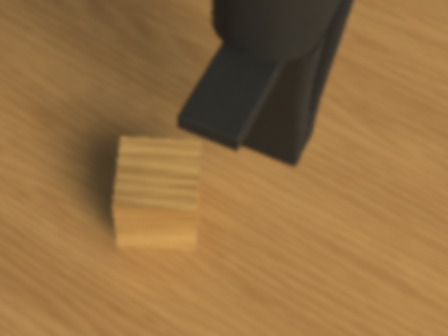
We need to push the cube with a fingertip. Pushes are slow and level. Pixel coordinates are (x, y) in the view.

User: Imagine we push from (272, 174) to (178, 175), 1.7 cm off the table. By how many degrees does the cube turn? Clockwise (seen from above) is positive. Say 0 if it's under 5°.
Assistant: -22
